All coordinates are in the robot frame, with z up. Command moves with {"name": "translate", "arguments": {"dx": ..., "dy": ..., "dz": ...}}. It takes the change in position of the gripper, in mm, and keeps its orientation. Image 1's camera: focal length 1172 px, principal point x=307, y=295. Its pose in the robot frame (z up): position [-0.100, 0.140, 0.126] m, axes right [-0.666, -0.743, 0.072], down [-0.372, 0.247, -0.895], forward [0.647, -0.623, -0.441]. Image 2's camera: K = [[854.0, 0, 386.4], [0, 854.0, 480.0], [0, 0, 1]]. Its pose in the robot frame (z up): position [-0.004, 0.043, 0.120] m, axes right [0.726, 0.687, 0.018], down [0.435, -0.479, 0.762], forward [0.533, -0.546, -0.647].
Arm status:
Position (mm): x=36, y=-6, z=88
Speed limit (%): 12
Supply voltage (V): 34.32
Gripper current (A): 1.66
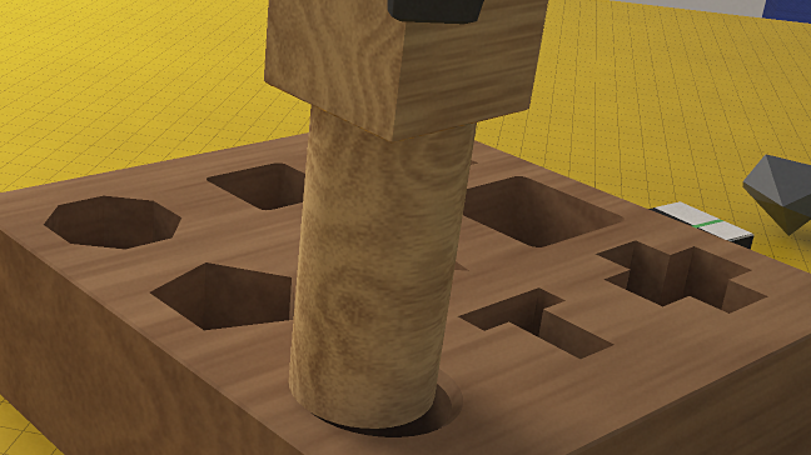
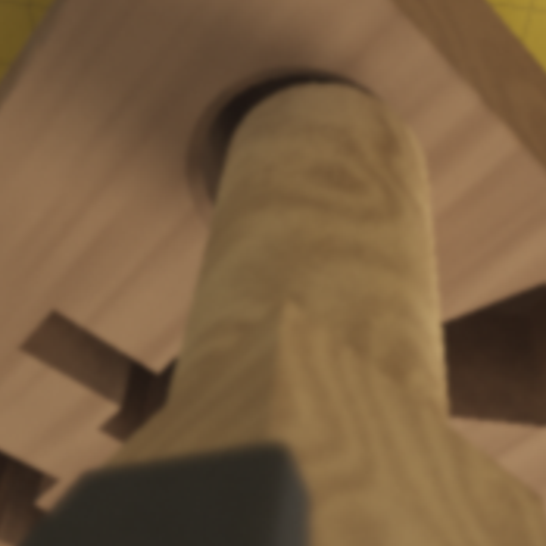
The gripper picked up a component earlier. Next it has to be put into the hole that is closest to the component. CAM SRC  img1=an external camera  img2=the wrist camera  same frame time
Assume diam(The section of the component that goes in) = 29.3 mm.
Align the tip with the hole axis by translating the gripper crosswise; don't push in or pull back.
{"name": "translate", "arguments": {"dx": -2, "dy": -3, "dz": 0}}
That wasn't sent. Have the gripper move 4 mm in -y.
{"name": "translate", "arguments": {"dx": 0, "dy": -4, "dz": 0}}
